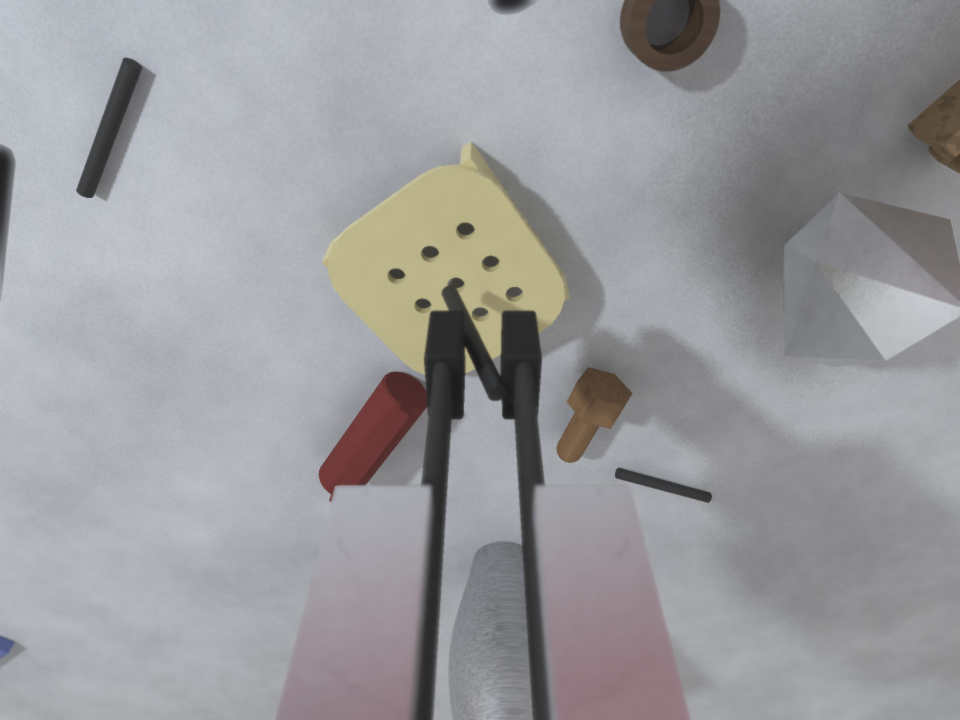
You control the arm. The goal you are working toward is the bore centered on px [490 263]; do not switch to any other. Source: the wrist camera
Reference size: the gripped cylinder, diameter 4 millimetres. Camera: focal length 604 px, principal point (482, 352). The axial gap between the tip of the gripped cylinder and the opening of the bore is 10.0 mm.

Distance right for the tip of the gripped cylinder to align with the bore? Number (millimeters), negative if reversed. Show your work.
Tip at (449, 292), bore at (490, 263)
Gap along the axis ≈ 10.0 mm
Pushed straight in, it lands at (451, 272)
Its miss has a component of 39.4 px left
Scale that way ≈ 3.89 px/mm
Offset = 39.4 / 3.89 = 10.1 mm
So: 10.1
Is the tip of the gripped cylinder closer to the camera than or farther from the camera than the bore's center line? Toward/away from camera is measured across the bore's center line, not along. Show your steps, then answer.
Tip at (449, 292), bore at (490, 263)
Gap along the axis ≈ 10.0 mm
Pushed straight in, it lands at (451, 272)
Its miss has a component of 10.2 px farther from the camera
Scale that way ≈ 3.45 px/mm
Offset = 10.2 / 3.45 = 3.0 mm
So: farther
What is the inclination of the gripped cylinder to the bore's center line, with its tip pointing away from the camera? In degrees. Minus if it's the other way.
-1
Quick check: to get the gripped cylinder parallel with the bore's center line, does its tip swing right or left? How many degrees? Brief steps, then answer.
Tip at (449, 292)
30 mm back along its center line: (485, 367)
If it were straight, that would be at (442, 367)
The difference has a component of 42.3 px right
At about 4.85 px/mm, that's 42.3 / 4.85 = 8.7 mm
Its tail end leans asin(8.7 / 30) = 17° that way, so its tip points left
So: 17 deg right
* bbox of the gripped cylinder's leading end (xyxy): [441, 285, 457, 299]
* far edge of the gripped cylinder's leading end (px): (449, 299)
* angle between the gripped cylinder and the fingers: 17 deg
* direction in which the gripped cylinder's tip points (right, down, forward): [-0.29, -0.59, 0.75]
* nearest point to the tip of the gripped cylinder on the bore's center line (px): (491, 283)
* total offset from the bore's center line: 10.5 mm
